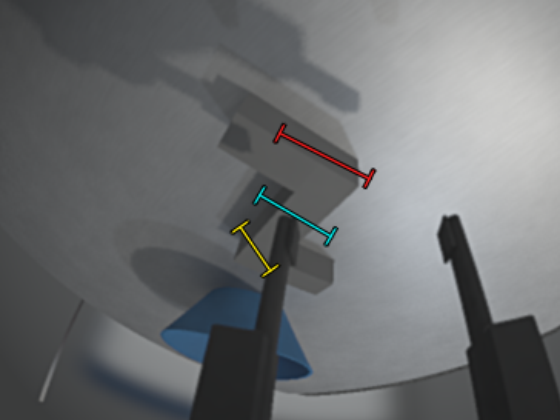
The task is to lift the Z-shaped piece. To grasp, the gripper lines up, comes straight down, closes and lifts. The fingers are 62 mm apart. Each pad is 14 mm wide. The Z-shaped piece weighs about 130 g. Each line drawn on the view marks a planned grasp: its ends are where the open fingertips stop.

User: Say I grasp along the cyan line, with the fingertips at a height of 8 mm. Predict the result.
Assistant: It's held firmly, and lifts cleanly.
